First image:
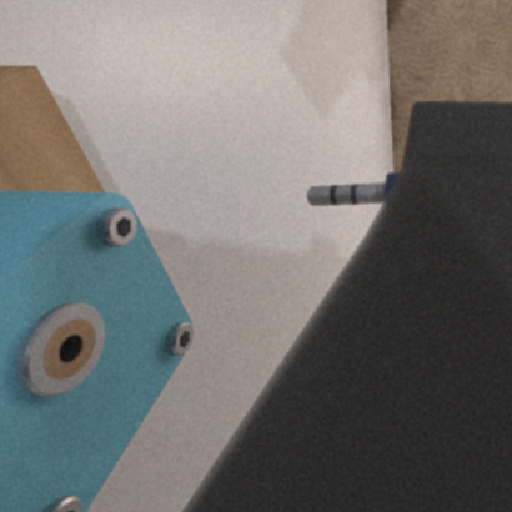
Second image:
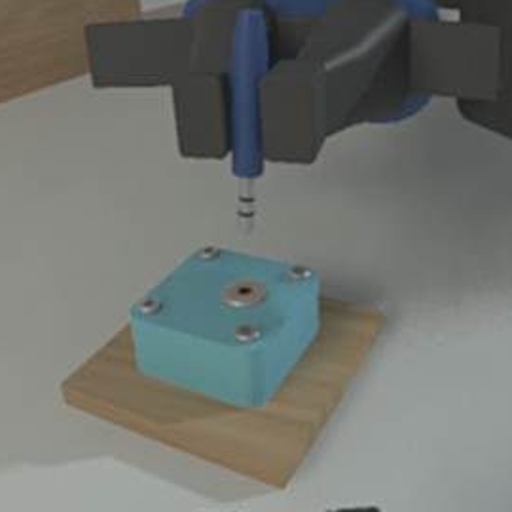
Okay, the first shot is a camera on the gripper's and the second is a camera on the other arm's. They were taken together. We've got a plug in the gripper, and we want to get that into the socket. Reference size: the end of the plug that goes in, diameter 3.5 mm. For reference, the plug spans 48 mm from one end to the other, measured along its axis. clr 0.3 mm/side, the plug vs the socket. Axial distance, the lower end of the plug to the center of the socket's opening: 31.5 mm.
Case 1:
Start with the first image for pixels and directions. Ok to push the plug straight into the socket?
Not yet. Tilt the plug's tail end 3° down in the image and 4° away from the camera, pivoting on its tip. Shift the plug 24.6 mm down in the image and 5.8 mm towards the camera. Then slide it straight in.
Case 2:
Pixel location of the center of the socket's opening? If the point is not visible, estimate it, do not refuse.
[70, 348]
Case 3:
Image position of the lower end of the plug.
[309, 196]
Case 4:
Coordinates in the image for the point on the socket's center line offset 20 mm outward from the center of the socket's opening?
[204, 351]
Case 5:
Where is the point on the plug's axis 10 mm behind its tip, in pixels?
[366, 193]
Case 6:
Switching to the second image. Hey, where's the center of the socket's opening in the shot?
[244, 290]
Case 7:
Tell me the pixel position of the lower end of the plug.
[245, 230]
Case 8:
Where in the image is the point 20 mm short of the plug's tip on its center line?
[248, 145]
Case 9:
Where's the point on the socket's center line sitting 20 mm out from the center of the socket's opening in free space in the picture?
[240, 225]
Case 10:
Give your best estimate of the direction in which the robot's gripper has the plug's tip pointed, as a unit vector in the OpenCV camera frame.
[0.05, 0.82, 0.57]
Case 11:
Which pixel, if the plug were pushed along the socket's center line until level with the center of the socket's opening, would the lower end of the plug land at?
[251, 346]
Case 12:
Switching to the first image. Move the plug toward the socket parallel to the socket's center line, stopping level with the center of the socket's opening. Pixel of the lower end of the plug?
[128, 192]
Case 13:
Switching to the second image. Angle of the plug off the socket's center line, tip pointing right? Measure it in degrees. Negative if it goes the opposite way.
-5
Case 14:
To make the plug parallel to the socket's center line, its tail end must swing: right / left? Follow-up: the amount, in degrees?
5° left
